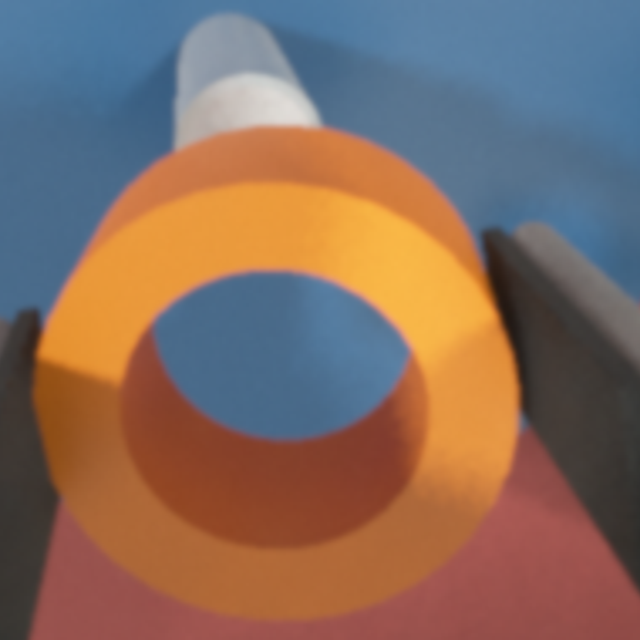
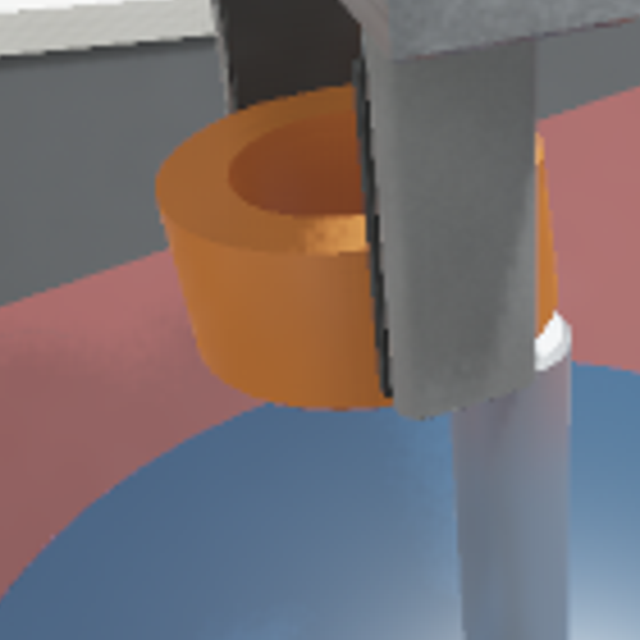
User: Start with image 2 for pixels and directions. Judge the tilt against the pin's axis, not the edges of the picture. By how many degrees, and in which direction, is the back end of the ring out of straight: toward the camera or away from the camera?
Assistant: 6°, away from the camera
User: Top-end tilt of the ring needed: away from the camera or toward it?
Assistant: The top end needs tilting 6° toward the camera.
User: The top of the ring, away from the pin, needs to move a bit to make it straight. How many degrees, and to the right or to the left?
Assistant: 5° to the right
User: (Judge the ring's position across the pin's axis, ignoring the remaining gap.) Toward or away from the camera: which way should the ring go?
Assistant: Away from the camera
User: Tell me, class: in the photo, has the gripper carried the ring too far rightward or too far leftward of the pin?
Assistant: It has carried it too far leftward.
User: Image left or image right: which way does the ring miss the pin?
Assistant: Image left
